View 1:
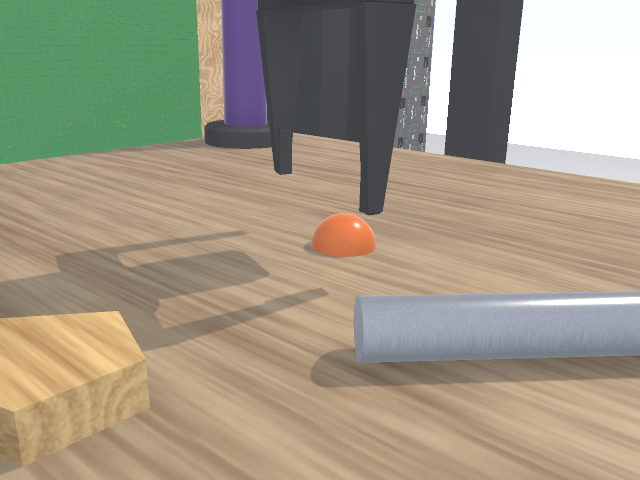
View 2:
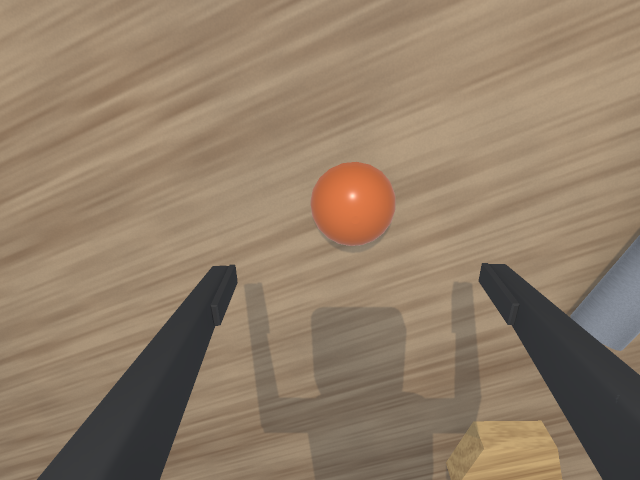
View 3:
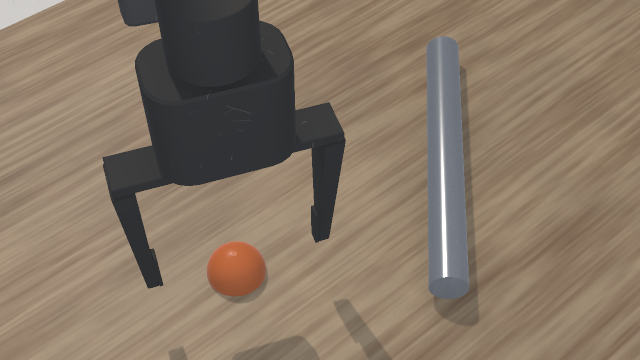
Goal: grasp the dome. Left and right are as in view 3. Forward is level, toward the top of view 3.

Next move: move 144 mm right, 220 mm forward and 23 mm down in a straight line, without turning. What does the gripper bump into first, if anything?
The solid steel rod
